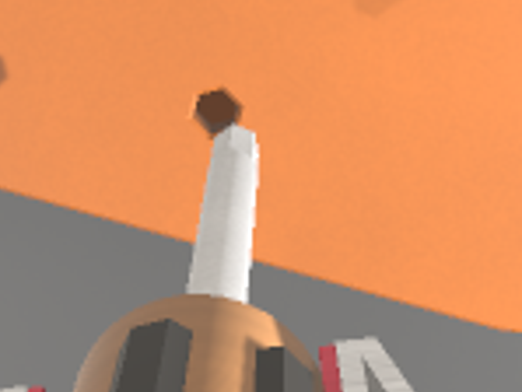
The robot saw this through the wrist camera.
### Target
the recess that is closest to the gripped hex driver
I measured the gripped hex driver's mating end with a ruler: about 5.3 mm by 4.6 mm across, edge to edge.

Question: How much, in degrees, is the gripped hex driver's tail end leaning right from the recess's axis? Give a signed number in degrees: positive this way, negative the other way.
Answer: -1
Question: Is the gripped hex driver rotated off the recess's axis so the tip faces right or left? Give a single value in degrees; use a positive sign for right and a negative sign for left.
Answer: 1
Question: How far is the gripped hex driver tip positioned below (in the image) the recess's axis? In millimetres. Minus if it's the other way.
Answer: -0.6
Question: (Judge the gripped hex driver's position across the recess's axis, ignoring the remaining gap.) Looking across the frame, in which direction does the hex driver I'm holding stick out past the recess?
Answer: To the right.
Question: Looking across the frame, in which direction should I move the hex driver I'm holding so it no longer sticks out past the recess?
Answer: To the left.
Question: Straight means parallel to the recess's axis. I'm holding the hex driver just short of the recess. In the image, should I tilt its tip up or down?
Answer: Down
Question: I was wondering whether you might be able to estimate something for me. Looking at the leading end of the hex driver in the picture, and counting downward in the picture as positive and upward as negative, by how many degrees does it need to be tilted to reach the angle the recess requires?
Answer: +4°
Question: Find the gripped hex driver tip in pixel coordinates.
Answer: (236, 145)
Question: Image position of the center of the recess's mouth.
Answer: (215, 112)
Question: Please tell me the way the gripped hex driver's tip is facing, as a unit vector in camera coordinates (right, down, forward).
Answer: [0.10, -0.13, 0.99]
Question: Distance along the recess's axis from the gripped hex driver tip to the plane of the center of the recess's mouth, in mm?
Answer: Unclear from nearly end-on: probably 8 to 32 mm. A look from the side would settle it.
